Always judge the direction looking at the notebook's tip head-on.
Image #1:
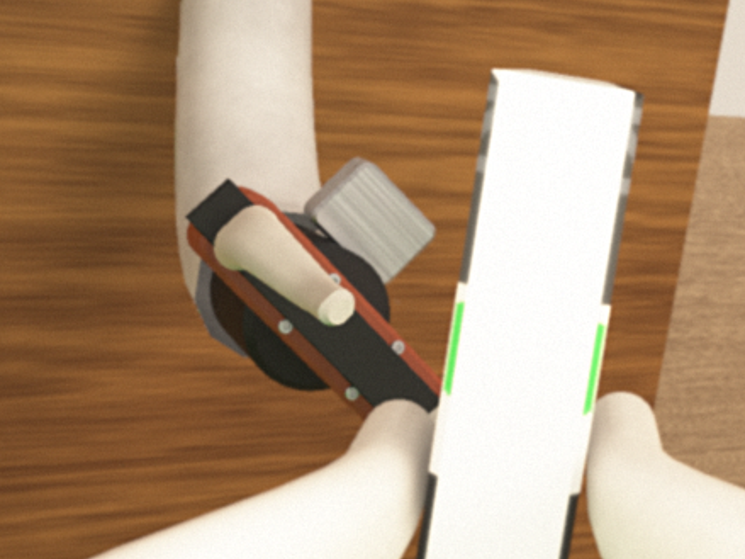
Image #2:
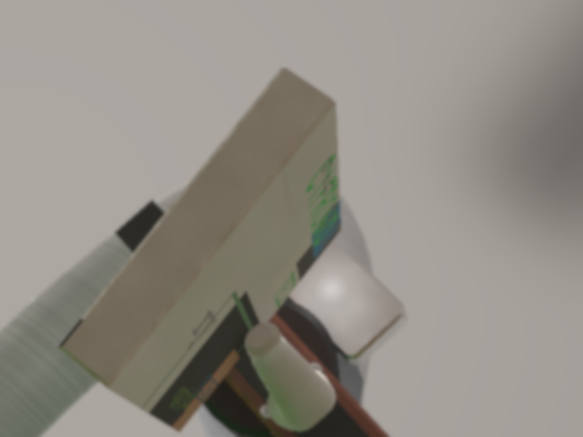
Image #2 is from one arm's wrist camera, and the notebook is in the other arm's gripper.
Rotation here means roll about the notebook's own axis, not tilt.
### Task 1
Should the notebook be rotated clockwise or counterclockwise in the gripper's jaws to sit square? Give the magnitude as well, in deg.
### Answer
10.5 degrees clockwise

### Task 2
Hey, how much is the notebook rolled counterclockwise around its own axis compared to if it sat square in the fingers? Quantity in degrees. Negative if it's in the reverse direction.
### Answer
10.5
